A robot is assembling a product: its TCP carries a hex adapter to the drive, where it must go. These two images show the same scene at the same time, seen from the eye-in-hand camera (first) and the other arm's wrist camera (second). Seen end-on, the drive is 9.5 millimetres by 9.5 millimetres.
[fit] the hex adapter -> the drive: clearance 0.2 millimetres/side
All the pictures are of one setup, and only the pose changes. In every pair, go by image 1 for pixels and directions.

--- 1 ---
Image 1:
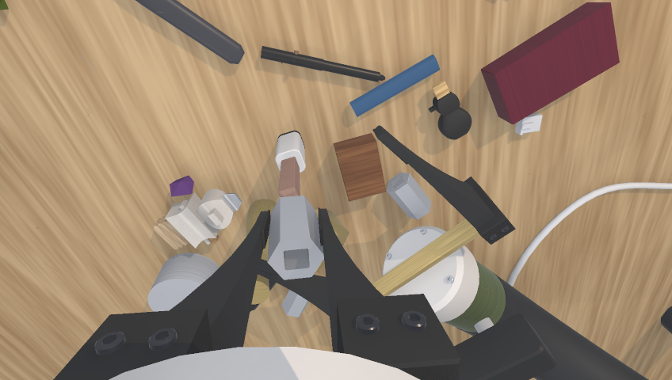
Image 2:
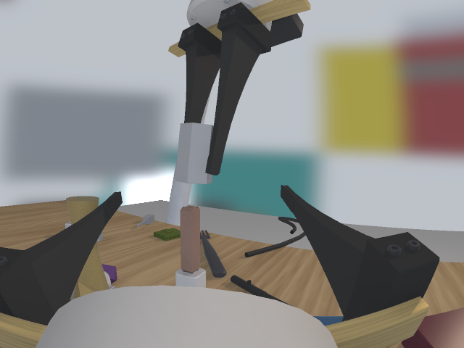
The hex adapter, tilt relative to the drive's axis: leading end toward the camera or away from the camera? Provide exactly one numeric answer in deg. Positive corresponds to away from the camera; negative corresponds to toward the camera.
2
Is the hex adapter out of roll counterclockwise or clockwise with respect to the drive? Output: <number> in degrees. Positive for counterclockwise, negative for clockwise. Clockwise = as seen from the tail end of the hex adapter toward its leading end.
-16
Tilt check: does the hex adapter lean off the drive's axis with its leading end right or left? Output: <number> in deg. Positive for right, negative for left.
-3
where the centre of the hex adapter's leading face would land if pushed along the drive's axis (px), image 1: [293, 197]

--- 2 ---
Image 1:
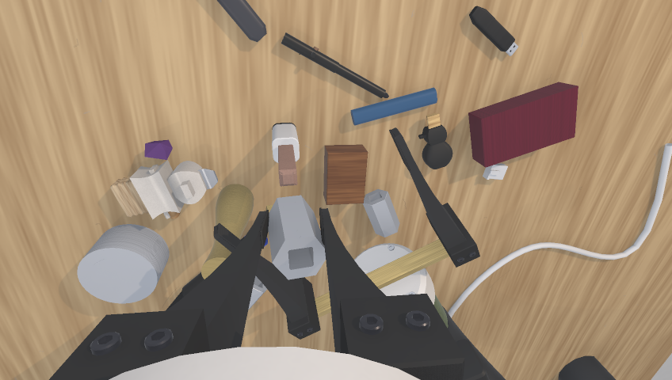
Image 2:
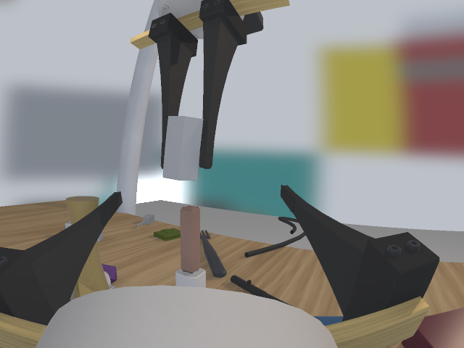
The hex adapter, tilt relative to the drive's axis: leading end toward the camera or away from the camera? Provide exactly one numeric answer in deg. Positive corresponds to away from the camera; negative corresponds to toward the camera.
-1
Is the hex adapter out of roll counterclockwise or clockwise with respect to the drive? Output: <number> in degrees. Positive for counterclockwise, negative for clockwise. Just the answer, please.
0
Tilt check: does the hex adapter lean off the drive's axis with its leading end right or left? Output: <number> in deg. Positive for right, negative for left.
-5
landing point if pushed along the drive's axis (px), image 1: [289, 196]

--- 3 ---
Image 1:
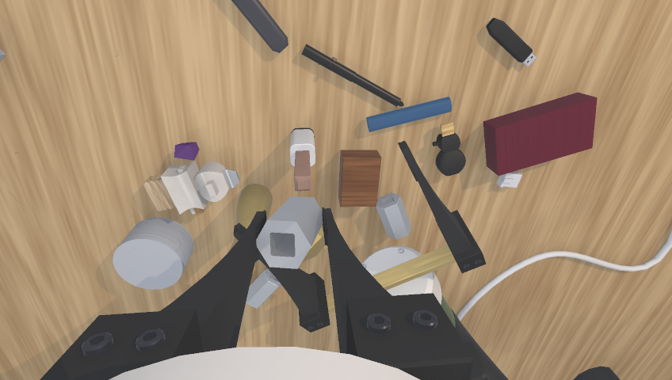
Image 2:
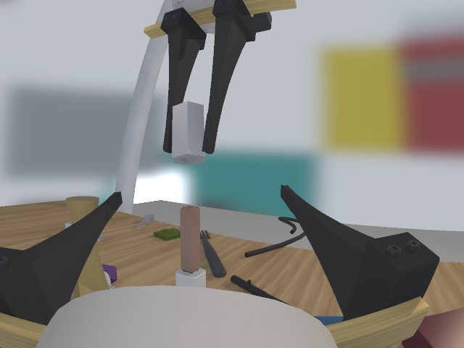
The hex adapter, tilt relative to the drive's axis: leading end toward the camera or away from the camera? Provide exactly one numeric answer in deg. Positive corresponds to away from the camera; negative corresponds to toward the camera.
13
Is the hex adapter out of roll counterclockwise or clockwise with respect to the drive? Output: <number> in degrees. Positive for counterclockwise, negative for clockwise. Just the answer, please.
0
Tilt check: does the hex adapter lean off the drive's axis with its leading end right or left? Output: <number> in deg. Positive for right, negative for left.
13
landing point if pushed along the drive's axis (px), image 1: [302, 188]

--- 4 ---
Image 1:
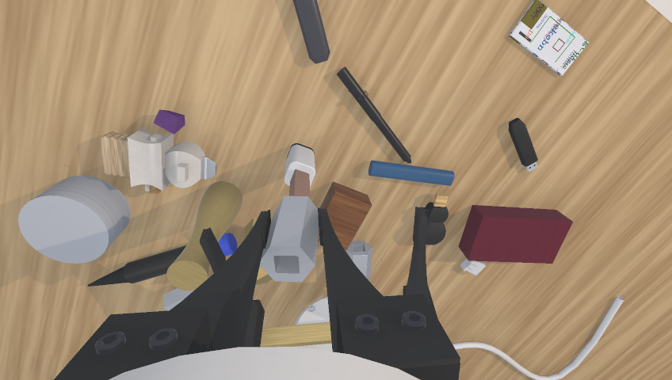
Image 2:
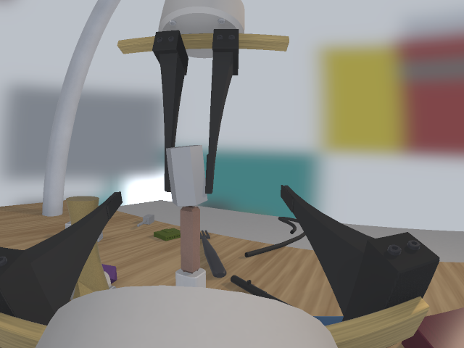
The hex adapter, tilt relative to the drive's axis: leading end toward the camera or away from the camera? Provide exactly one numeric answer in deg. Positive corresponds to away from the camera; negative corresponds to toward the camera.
-7
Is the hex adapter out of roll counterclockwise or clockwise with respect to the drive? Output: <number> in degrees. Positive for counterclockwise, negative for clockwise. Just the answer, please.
23
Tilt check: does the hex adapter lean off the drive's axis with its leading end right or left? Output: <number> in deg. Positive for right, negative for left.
6
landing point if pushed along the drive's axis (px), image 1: [297, 209]

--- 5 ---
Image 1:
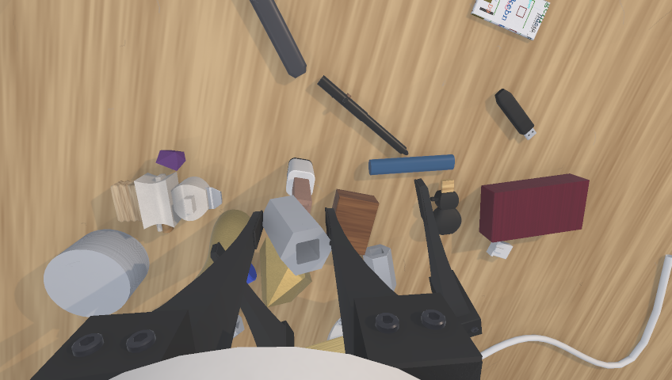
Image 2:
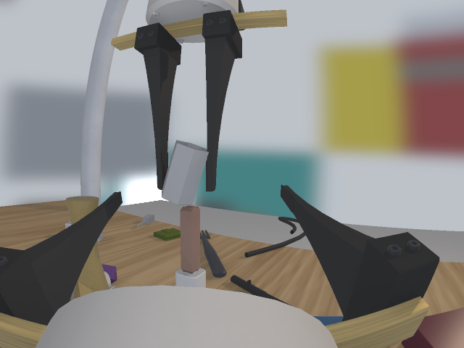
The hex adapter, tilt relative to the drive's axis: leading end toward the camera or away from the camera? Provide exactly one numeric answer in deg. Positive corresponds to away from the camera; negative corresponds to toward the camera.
-3
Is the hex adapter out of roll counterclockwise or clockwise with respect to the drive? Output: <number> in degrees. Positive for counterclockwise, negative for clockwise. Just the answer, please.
12
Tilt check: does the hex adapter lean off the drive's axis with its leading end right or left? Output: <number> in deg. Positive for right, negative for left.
-19
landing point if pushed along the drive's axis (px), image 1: [283, 211]
